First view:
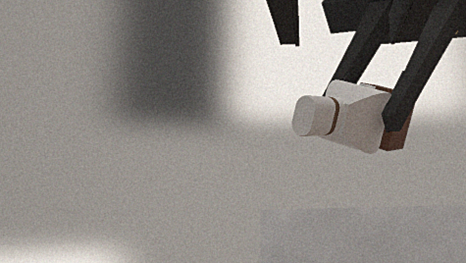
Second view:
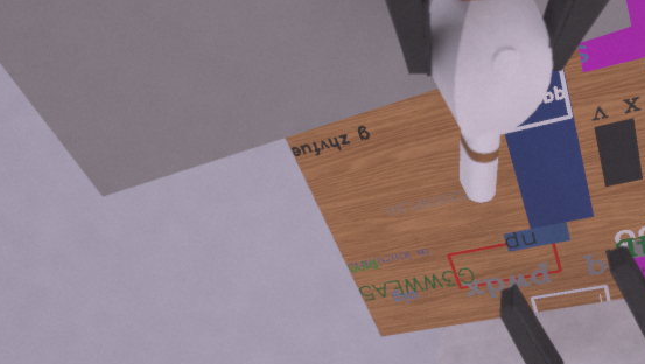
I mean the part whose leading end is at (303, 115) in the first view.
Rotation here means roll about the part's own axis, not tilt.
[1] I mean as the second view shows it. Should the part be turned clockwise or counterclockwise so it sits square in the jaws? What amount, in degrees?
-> 15 degrees clockwise
